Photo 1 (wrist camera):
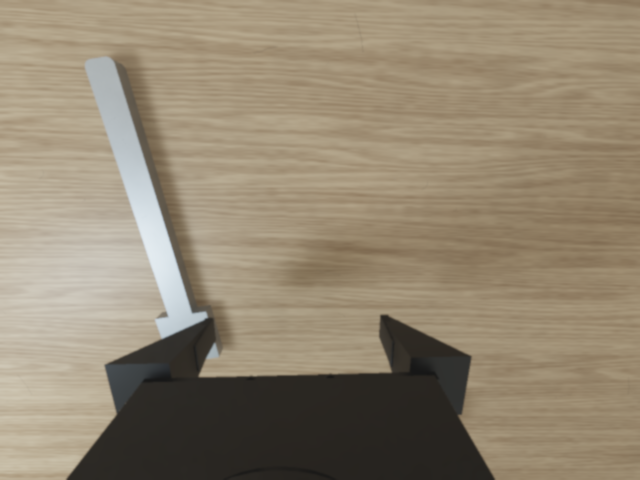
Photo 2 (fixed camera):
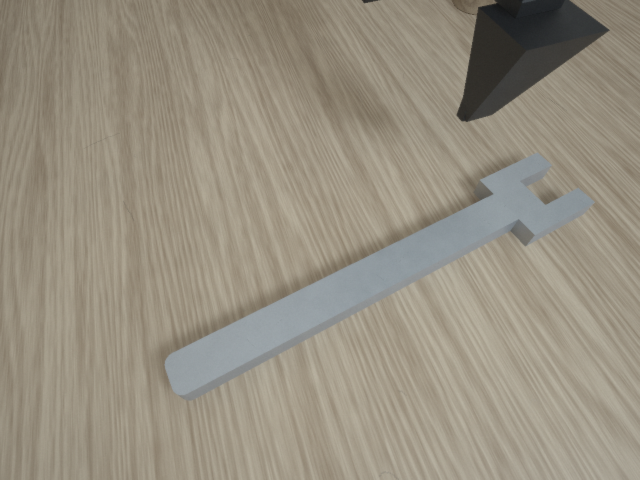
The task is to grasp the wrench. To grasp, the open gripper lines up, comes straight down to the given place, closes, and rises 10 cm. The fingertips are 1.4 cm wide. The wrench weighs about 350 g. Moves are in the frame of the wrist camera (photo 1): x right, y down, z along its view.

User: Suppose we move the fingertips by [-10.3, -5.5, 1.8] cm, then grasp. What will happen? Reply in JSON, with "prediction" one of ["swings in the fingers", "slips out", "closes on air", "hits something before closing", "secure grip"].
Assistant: {"prediction": "secure grip"}

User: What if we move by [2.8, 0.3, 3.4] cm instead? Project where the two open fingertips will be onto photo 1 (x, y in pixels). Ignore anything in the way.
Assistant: [268, 318] and [405, 315]

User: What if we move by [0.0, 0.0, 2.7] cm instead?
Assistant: [229, 317] and [371, 314]

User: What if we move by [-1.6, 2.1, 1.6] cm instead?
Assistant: [200, 351] and [351, 347]

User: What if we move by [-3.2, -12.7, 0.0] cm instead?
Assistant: [164, 128] and [329, 128]

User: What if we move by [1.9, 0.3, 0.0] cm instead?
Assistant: [245, 333] and [409, 330]

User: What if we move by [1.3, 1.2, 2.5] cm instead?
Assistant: [245, 334] and [389, 331]

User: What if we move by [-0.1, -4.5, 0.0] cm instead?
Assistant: [213, 258] and [377, 256]

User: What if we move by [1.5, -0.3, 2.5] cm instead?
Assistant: [248, 314] and [392, 311]
